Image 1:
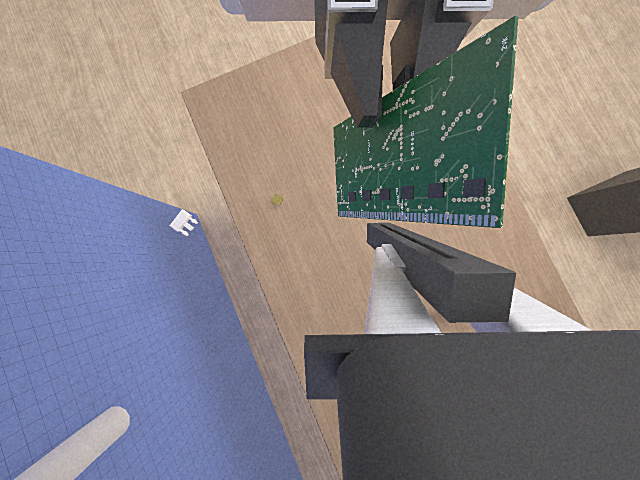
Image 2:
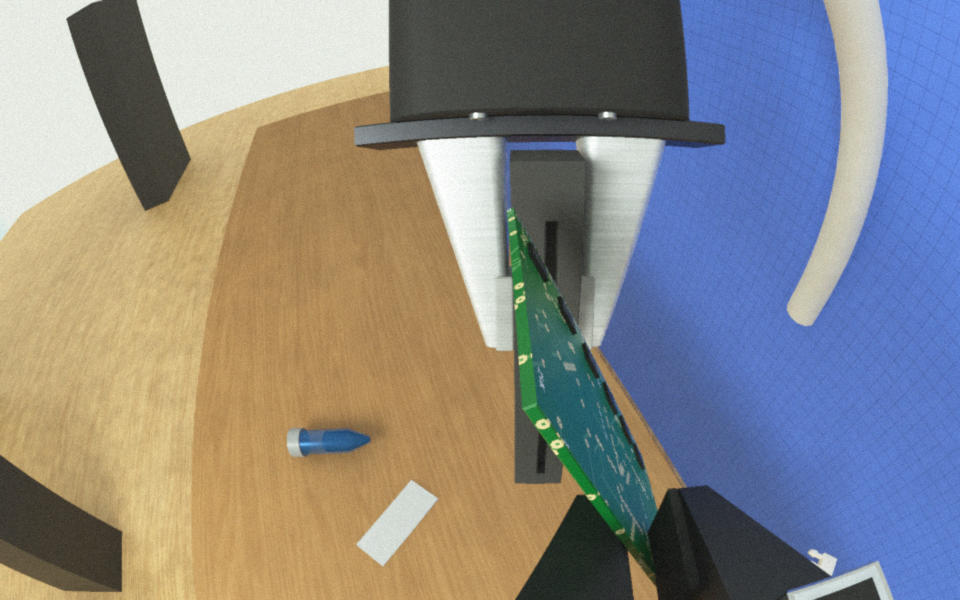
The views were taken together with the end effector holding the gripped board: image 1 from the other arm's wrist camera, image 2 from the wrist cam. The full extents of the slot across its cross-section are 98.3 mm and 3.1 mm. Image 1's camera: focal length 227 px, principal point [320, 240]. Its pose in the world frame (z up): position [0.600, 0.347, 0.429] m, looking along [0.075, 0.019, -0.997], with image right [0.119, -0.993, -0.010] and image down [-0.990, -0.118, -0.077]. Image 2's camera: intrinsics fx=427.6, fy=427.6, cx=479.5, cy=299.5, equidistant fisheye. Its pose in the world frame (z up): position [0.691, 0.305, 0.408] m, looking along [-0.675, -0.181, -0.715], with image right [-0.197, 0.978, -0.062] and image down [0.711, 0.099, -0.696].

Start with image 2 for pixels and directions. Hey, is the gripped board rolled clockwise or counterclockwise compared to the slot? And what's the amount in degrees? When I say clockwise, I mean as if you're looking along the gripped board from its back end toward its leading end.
counterclockwise, 27 degrees
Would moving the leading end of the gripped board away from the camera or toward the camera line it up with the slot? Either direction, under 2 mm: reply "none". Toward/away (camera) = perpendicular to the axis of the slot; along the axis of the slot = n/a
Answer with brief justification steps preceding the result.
Image 2: leading end at [593, 363], slot at [547, 377]
Image 1: leading end at [389, 220], slot at [402, 234]
Let g be the gap along the axis, d the offset away from image 2's camera, and s the offset to the right in image 2
s ≈ 13.7 mm
In image 2 it looks -2.9 mm out along the axis: 0.65 g + 0.76 d - 0.06 s = -2.9
In image 1 it looks 6.9 mm out along the axis: 0.99 g + 0.14 d - 0.08 s = 6.9
Solving: g = 9.6 mm, d = -11.0 mm
So: away
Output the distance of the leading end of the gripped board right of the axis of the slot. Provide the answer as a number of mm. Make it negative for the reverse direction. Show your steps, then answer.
Leading end at [593, 363], slot at [547, 377]
Gap along the axis ≈ 9.7 mm
Pushed straight in, it lands at [589, 341]
Its miss has a component of 46.3 px right
Scale that way ≈ 3.39 px/mm
Offset = 46.3 / 3.39 = 13.7 mm
So: 13.7
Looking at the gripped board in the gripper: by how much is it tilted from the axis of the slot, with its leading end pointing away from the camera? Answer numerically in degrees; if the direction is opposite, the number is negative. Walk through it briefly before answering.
If it were straight, the gripped board would be seen about 40° from end-on
It's seen about 42° from end-on
Its back end leans 42 - 40 = 2° away from the camera, so its leading end points toward the camera
So: -2
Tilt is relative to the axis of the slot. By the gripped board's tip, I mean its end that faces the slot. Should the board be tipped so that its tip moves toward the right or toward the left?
Its tip should move toward the right.
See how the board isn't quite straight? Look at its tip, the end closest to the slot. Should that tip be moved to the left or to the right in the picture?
Right
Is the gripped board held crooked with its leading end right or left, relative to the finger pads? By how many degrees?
left, 3 degrees
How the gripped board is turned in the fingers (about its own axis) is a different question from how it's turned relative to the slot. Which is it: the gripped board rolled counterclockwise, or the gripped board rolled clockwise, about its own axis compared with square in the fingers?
counterclockwise
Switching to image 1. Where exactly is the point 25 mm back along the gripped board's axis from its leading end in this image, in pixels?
[388, 168]
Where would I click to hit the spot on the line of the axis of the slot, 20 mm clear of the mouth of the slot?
[404, 198]
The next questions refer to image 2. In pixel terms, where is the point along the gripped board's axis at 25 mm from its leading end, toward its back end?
[612, 433]
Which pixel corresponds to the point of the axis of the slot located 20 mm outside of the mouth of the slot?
[550, 426]
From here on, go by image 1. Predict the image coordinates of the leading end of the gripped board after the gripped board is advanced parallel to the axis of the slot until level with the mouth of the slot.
[388, 239]
